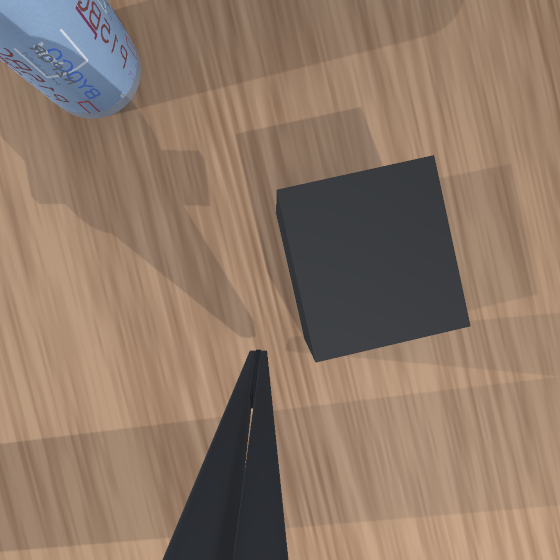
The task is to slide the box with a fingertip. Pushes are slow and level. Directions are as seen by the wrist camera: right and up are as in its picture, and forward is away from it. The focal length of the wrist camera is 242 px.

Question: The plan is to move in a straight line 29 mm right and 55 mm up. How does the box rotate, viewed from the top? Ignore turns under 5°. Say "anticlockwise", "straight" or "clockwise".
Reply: clockwise
